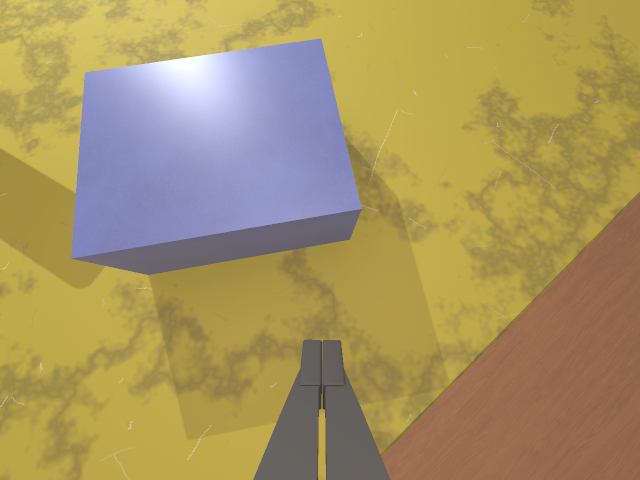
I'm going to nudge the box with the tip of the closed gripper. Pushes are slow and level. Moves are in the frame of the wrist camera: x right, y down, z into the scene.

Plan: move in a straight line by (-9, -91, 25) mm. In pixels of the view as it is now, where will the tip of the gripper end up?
(304, 154)

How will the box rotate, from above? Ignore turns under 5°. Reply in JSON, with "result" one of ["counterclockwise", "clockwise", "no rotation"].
{"result": "counterclockwise"}
